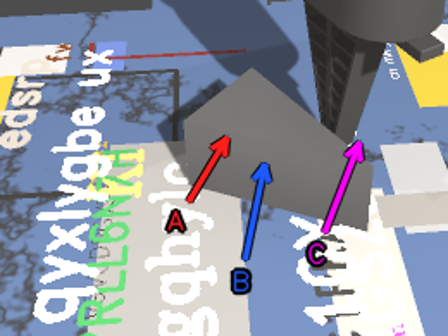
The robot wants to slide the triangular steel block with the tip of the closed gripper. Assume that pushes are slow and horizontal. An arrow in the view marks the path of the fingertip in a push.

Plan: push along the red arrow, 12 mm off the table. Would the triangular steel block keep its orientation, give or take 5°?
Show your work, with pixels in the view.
The push goes from [189, 200] to [226, 139].
In the view, it goes mostly up.
The center of mass is at [266, 148]. Projected to the push's height, it's at [266, 161].
The push's line passes left of the center of mass.
Pushing up, left of the center of mass, turns it clockwise.
Answer: No.
